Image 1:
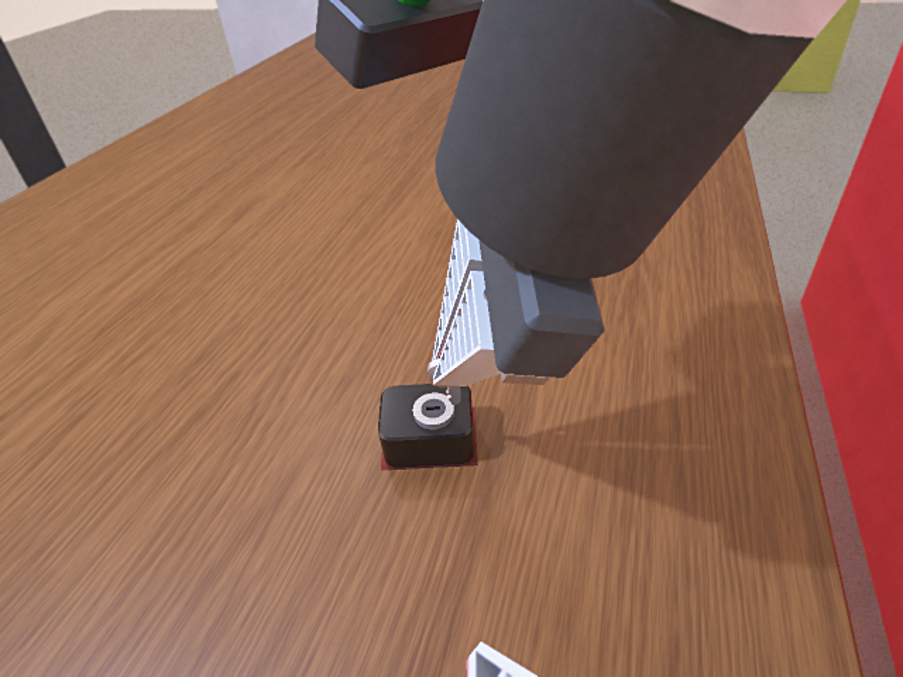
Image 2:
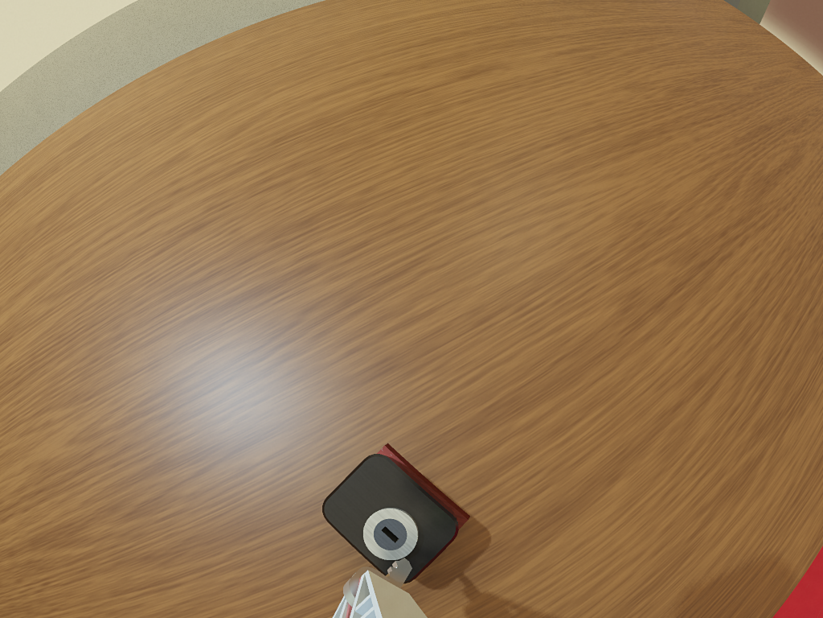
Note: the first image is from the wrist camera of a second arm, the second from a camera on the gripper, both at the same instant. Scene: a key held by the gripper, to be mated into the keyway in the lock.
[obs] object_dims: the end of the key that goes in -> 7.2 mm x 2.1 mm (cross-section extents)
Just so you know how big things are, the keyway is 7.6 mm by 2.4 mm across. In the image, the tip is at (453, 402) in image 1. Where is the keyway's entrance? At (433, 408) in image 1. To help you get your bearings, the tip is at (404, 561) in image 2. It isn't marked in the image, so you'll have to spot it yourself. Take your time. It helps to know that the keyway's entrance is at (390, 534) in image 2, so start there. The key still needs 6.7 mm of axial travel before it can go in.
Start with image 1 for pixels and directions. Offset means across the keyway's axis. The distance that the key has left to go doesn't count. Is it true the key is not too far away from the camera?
Yes
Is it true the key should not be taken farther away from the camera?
No
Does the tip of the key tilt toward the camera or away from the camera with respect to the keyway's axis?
Away
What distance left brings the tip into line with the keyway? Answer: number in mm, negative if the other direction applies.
11.0
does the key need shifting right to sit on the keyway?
no
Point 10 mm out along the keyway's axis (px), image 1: (431, 396)
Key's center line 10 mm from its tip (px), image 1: (453, 394)
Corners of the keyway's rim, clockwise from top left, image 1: (426, 407), (440, 406), (440, 409), (426, 410)
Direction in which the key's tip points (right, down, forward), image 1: [0.04, 0.54, 0.84]
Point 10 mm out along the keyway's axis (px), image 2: (386, 538)
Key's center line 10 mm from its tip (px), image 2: (398, 571)
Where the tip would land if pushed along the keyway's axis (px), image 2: (406, 557)
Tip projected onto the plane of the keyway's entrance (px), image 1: (454, 411)
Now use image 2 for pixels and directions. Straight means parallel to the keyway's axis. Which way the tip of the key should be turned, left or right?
It should be turned to the left.
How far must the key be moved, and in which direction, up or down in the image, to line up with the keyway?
9.5 mm up
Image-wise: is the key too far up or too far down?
Too far down
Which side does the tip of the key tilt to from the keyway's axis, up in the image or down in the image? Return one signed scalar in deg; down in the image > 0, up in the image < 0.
-11
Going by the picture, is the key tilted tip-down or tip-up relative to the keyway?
tip-up
